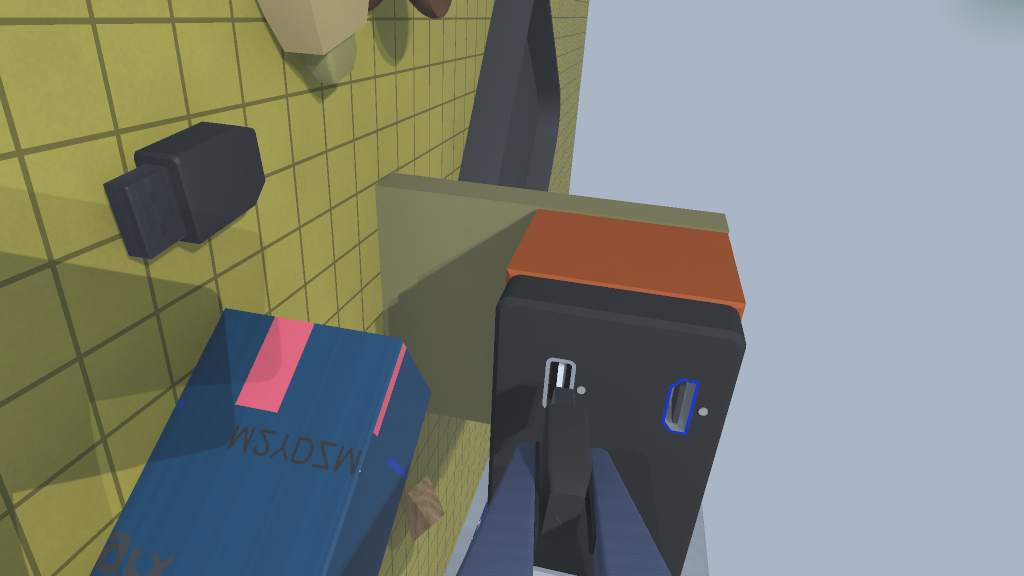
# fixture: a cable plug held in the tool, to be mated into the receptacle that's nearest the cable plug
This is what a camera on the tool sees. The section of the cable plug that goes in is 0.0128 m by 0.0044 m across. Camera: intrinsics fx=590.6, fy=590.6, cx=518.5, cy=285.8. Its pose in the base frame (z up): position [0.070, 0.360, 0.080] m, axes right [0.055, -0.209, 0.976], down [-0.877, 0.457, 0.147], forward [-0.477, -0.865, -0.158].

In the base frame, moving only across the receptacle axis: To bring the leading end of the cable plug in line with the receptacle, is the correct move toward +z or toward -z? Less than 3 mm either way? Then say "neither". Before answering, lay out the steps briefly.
Move to the right ≈ -1.5 mm, along [-0.10, 0.00, 0.99]
Move further from the camera ≈ 0.2 mm, along [-0.99, 0.00, -0.10]
z: -1.5 × 0.99 + 0.2 × -0.1 = -1.5 mm
=> neither
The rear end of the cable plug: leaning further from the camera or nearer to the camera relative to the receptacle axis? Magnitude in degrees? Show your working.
If it were straight, the cable plug would be seen about 40° from end-on
It's seen about 36° from end-on
Its rear end leans 40 - 36 = 4° nearer to the camera, so its tip points further from the camera
=> 4 degrees nearer
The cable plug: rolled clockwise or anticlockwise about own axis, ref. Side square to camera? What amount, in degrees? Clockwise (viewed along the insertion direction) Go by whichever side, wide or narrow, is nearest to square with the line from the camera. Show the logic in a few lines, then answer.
Across its tip, its midline runs from [549, 409] to [569, 412]
Square to the camera, that would run from [549, 410] to [569, 410]
So it's rolled about 11° clockwise
=> 11 degrees clockwise
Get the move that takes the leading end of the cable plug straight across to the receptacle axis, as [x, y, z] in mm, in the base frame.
[0.0, 0.0, -1.5]
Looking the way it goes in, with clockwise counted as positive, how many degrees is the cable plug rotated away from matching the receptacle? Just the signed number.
+5
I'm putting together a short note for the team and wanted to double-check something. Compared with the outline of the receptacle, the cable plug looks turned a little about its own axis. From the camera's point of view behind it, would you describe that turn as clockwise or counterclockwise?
Clockwise
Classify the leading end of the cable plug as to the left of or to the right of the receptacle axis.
right
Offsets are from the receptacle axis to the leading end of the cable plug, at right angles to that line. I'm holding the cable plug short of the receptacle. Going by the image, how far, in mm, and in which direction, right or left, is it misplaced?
1.5 mm, right
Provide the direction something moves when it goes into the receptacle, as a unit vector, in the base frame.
[0.00, -1.00, 0.00]
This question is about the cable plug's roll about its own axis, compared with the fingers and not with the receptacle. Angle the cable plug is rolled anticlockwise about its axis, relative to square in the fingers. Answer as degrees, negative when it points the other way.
-5
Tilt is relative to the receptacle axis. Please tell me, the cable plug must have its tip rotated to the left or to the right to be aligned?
To the right.
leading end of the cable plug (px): [559, 410]
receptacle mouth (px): [558, 385]
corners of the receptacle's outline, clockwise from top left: [550, 360], [572, 364], [566, 409], [546, 405]
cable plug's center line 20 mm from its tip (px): [560, 473]
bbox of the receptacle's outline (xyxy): [546, 360, 572, 409]
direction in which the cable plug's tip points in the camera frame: [0.05, -0.41, 0.91]
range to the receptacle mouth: 14.3 cm
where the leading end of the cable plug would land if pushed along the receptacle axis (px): [565, 386]
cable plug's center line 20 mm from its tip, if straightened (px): [544, 476]
